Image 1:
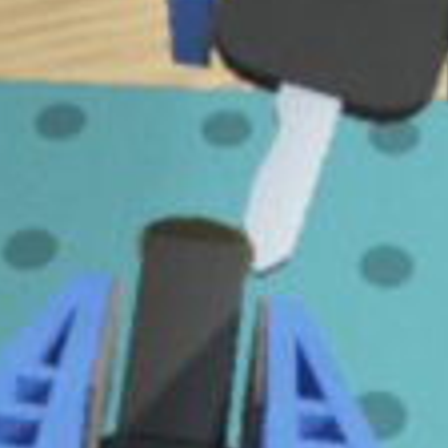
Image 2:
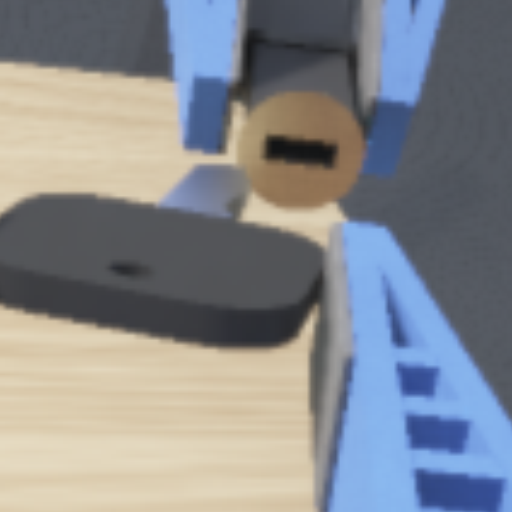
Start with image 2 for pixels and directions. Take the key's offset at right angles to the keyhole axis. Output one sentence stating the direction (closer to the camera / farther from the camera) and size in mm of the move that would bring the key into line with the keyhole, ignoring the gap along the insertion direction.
Move it 2.6 mm closer to the camera.

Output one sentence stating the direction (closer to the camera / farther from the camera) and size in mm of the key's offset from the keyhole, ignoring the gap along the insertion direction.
The key is 2.6 mm farther from the camera.

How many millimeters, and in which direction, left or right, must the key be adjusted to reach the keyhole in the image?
6.8 mm, right

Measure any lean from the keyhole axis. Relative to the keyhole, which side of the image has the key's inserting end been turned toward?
Right

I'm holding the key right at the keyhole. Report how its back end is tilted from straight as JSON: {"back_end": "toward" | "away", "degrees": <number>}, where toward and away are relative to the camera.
{"back_end": "toward", "degrees": 10}

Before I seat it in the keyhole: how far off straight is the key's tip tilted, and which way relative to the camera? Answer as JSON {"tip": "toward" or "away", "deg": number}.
{"tip": "away", "deg": 10}
